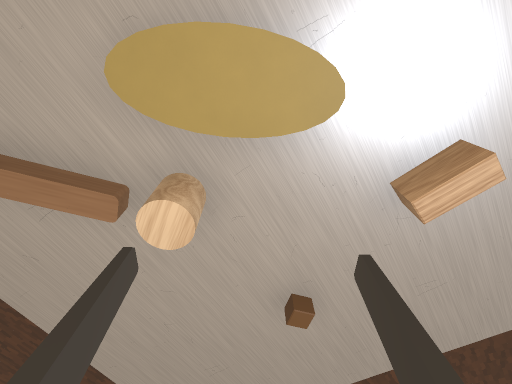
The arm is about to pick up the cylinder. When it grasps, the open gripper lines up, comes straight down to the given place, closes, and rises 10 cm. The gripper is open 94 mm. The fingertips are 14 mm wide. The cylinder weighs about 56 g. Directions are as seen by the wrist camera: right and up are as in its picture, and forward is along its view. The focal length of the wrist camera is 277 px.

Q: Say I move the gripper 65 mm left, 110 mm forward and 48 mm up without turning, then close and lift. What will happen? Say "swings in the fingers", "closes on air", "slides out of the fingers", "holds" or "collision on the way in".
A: closes on air

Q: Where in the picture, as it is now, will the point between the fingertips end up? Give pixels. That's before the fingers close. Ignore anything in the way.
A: [172, 169]

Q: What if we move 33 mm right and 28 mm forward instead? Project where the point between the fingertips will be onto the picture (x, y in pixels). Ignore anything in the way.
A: [311, 248]

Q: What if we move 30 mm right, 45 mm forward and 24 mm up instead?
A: [300, 202]

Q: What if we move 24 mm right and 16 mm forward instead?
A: [297, 253]

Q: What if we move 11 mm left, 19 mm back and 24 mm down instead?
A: [214, 339]
